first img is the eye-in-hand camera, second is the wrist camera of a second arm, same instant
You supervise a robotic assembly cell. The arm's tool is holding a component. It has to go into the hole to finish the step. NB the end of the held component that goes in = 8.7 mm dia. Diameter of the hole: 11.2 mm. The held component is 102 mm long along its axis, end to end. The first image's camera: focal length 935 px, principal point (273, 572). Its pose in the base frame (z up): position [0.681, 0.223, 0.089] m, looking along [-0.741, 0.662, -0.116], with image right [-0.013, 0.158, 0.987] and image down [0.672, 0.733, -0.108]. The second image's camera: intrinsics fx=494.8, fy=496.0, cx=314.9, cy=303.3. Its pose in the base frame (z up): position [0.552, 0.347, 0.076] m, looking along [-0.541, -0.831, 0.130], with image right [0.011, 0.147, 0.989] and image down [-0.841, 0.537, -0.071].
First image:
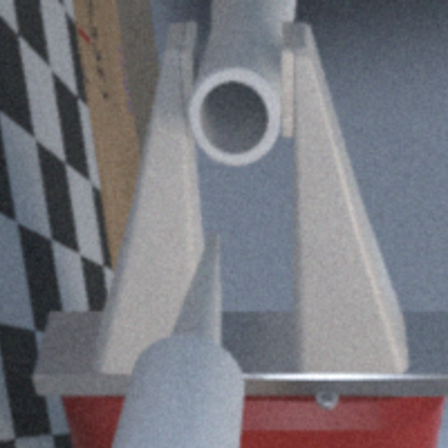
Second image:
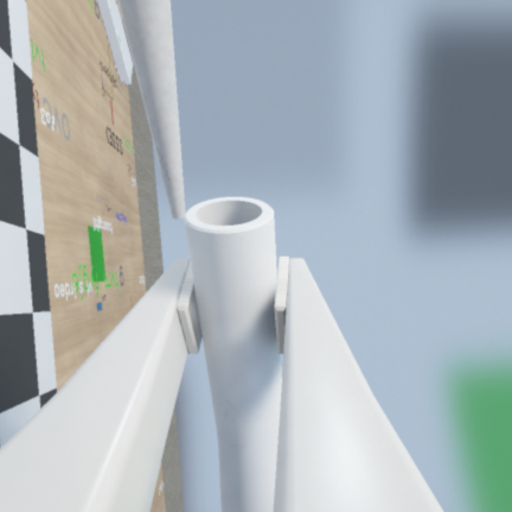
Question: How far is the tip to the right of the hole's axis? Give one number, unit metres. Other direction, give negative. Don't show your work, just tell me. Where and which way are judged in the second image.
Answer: -0.0073

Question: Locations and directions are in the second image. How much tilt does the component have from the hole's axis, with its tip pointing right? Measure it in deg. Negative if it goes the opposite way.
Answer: 0

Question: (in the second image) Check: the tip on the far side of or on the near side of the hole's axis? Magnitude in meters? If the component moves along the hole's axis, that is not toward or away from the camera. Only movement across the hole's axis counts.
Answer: Near side, 0.0154 m

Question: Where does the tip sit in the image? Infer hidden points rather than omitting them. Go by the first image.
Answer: (214, 235)

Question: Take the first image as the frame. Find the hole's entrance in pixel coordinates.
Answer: (233, 118)

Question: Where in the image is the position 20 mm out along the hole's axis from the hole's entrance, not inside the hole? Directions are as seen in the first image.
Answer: (226, 161)

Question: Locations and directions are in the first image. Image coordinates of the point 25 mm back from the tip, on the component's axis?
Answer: (202, 303)

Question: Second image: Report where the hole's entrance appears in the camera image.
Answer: (229, 212)

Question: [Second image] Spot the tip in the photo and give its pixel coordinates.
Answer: (178, 216)

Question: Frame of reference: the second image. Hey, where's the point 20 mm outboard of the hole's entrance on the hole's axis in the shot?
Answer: (216, 83)

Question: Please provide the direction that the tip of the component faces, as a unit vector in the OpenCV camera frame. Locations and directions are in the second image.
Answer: [0.00, 0.84, 0.54]

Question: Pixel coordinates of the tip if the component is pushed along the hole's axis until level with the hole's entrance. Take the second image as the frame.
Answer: (185, 258)

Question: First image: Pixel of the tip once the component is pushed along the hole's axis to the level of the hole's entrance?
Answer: (216, 220)
